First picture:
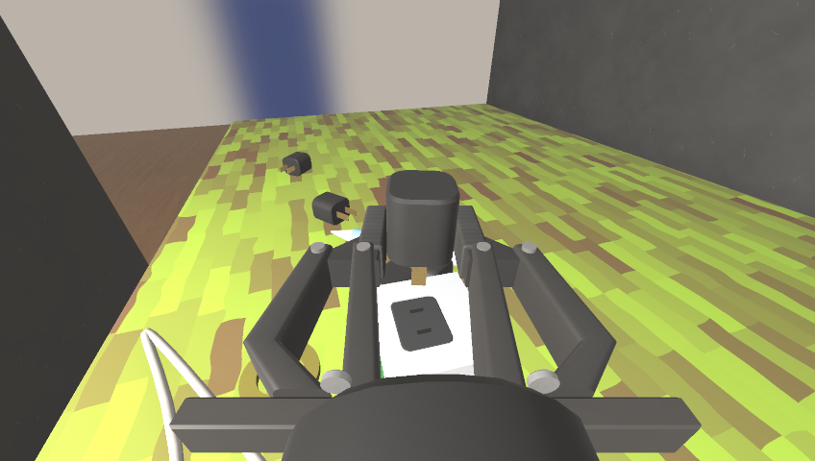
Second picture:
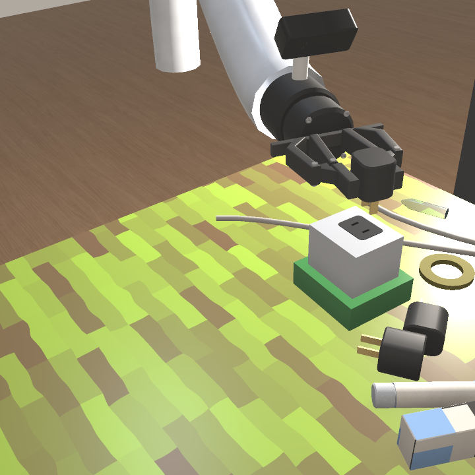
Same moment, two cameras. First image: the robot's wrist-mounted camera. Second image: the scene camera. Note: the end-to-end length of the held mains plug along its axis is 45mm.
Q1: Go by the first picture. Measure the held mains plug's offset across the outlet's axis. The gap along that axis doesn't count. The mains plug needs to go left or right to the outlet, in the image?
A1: Right
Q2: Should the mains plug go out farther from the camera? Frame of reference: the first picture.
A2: No
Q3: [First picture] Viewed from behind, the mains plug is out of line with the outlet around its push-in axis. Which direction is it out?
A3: Clockwise
